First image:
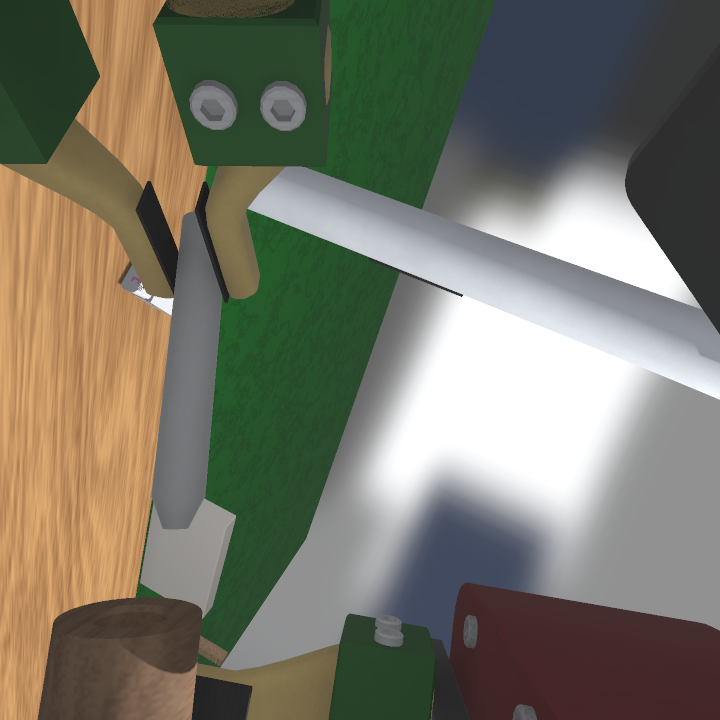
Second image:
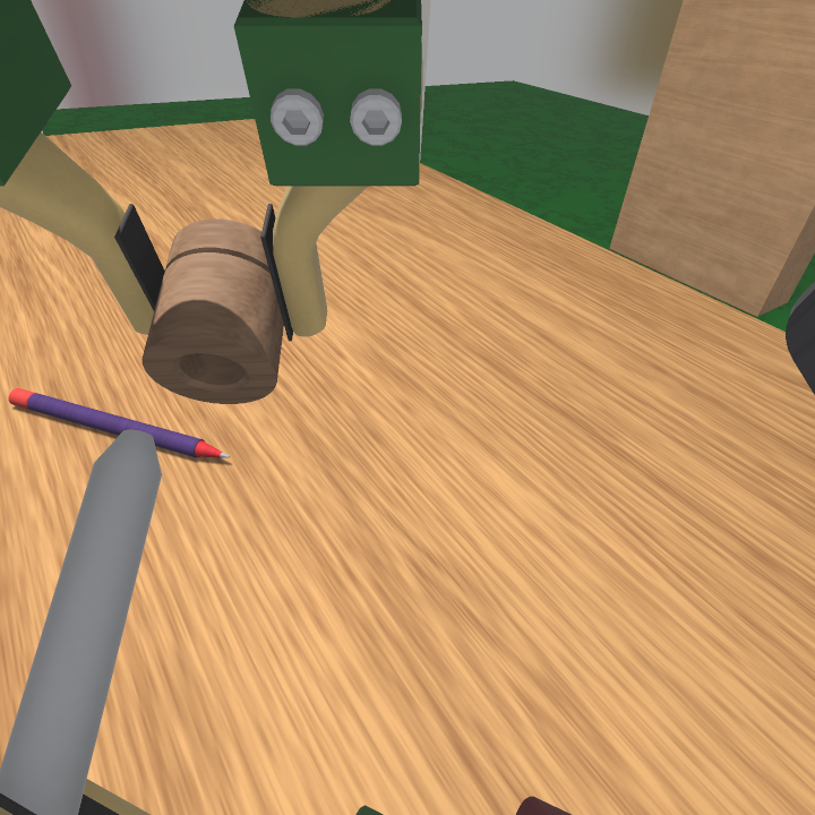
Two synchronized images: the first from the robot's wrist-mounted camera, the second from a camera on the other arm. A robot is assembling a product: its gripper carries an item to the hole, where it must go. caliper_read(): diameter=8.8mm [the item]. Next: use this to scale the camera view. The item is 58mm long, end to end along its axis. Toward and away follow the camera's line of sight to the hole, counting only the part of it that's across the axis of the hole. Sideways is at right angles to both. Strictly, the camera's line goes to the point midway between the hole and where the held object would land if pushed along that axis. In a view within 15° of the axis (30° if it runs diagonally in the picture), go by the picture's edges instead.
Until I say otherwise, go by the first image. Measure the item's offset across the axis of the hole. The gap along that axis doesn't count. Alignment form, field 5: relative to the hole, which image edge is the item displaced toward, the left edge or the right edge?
Right edge

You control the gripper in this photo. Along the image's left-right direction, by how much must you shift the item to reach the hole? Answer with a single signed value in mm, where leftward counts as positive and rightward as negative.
+4.9 mm

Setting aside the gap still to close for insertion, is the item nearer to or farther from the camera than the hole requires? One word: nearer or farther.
farther

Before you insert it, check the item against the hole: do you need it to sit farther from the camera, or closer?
Closer

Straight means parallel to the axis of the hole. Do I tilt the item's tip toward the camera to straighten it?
No.

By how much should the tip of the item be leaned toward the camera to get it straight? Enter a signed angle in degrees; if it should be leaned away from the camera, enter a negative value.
-3°
